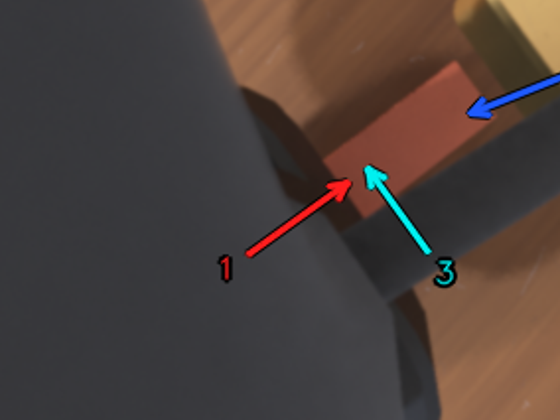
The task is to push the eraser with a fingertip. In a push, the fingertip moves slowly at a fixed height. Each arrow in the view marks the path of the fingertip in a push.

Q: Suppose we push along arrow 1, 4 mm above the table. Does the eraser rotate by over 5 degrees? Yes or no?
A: No
